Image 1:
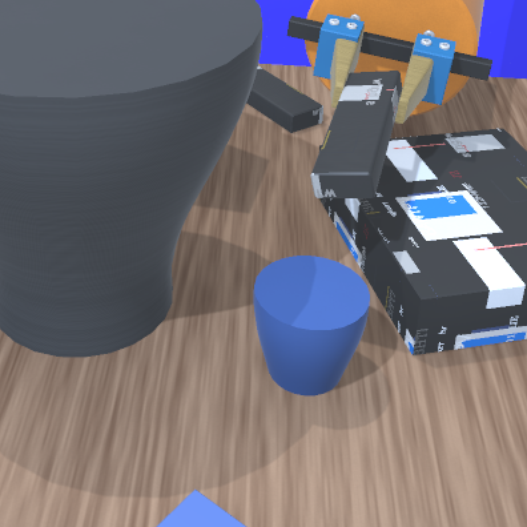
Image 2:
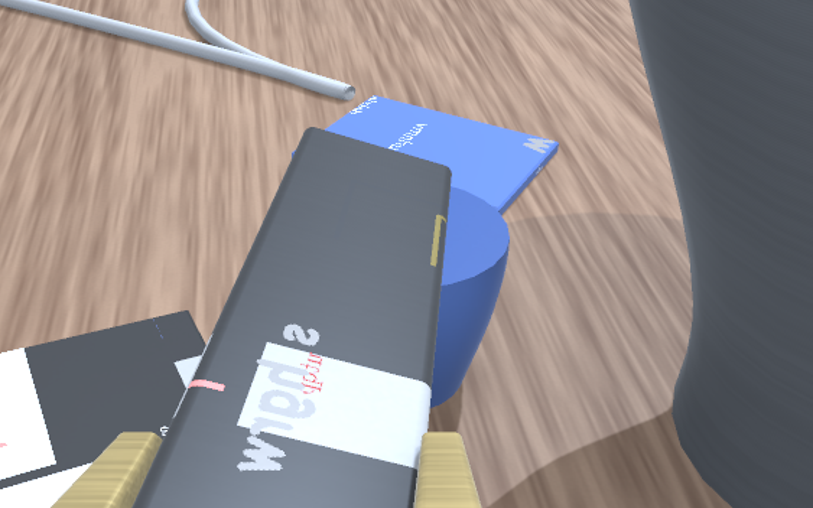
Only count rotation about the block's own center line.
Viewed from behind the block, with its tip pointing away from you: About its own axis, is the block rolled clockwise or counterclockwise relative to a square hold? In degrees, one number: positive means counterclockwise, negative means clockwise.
-18
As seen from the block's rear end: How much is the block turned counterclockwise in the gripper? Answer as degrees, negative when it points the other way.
-18
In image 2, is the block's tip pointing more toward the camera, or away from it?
away
